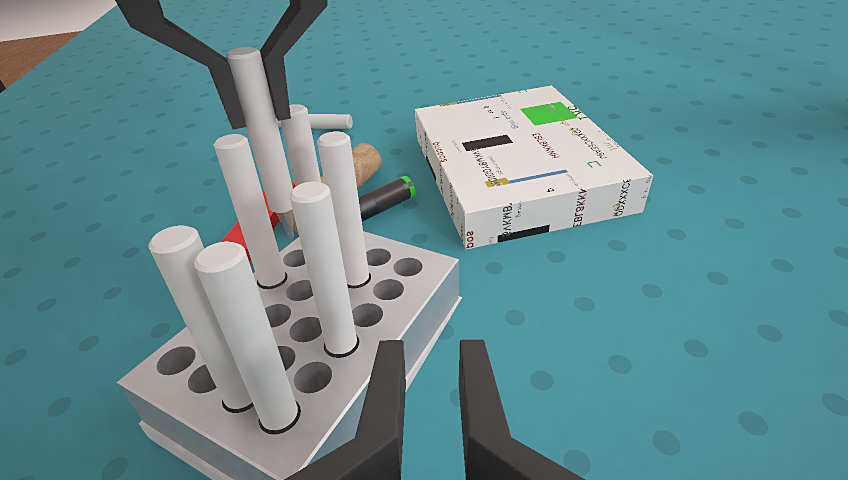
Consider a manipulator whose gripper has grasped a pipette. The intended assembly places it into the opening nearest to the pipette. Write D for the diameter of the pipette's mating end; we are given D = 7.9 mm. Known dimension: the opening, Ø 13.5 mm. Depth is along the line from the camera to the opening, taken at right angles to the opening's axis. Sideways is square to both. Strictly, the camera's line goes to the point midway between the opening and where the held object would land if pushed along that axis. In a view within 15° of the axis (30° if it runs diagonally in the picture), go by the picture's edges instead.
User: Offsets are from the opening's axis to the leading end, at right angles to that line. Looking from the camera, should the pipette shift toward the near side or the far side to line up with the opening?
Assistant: Near side
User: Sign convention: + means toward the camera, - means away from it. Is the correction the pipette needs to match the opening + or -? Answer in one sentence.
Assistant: The correction is +.
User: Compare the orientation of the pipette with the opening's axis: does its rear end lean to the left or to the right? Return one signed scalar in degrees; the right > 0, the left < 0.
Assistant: -0.4
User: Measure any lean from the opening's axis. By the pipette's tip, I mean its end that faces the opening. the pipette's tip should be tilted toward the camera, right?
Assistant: yes
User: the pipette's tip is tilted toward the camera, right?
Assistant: no
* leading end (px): [291, 238]
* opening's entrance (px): [297, 257]
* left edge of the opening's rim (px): [283, 261]
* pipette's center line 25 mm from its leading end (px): [279, 193]
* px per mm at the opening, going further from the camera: 1.2
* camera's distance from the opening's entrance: 22.6 cm
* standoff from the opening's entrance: 8.8 mm
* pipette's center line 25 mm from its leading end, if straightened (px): [279, 192]
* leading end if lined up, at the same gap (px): [293, 243]
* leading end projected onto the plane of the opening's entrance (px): [295, 253]
